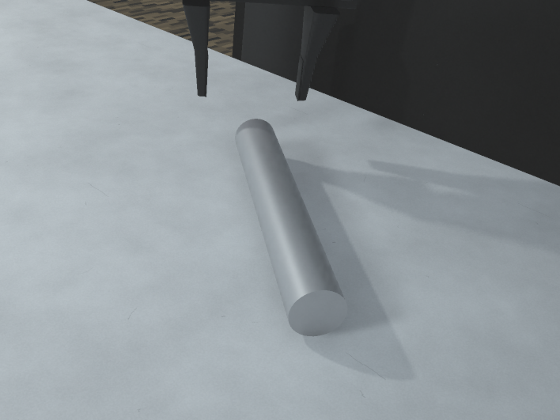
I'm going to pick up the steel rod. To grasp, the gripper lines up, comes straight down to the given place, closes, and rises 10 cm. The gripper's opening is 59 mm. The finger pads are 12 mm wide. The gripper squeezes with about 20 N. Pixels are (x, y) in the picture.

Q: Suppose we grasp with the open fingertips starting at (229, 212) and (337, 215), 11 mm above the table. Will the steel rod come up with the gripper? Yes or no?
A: Yes
